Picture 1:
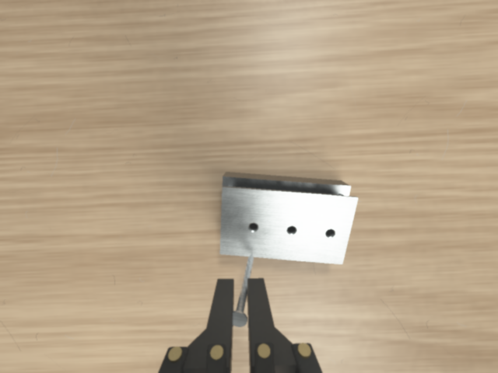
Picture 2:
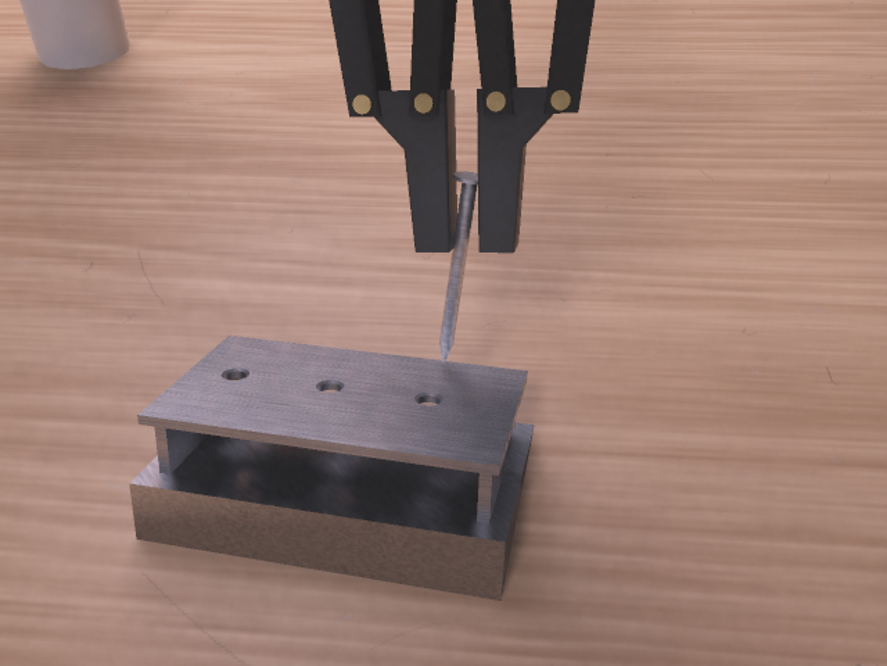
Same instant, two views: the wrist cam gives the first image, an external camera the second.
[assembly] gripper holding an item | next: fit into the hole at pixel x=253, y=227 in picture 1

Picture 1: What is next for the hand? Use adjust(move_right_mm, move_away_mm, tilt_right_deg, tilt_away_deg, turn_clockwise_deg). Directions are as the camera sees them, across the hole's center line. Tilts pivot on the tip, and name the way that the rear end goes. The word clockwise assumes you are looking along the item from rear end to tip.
adjust(0.4, -20.2, 6, 0, 0)
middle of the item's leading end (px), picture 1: (252, 253)
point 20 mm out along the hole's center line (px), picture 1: (252, 243)
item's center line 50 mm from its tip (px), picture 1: (239, 315)
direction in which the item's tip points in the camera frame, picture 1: [0.14, -0.27, 0.95]
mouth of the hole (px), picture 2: (428, 398)
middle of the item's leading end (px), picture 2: (443, 362)
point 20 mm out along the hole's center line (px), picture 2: (430, 326)
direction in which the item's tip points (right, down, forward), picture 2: [-0.13, 0.90, 0.41]
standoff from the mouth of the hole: 1.2 mm
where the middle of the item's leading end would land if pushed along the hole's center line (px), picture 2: (443, 366)
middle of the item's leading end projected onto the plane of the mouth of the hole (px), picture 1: (252, 252)
